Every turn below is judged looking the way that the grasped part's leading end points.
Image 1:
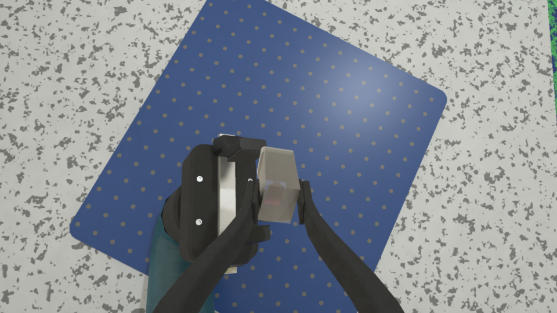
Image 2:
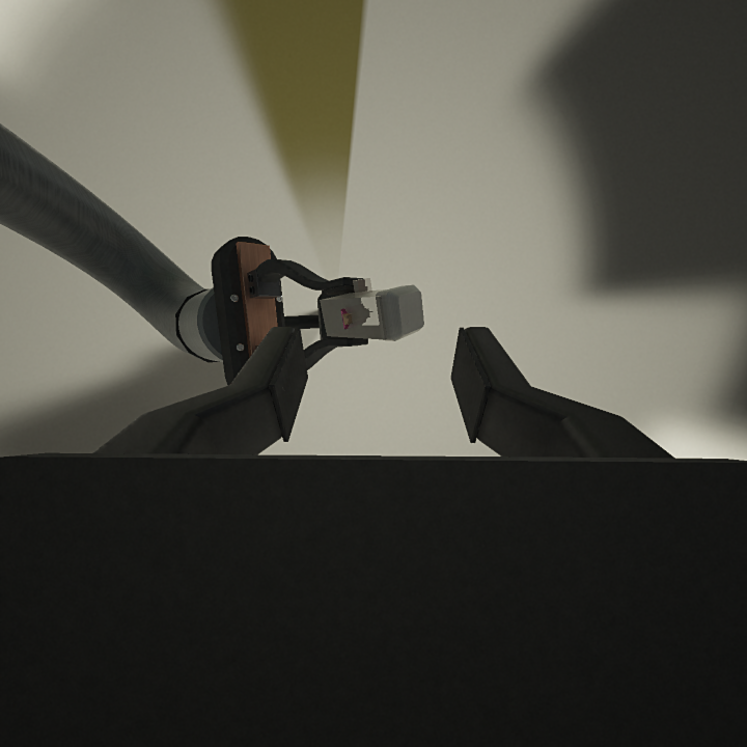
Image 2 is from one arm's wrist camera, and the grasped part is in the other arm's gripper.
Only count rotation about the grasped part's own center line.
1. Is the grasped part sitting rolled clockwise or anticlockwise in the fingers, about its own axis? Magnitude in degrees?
Clockwise, 11 degrees
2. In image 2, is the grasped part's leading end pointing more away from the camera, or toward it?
Toward
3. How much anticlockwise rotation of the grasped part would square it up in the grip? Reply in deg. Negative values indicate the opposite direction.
11
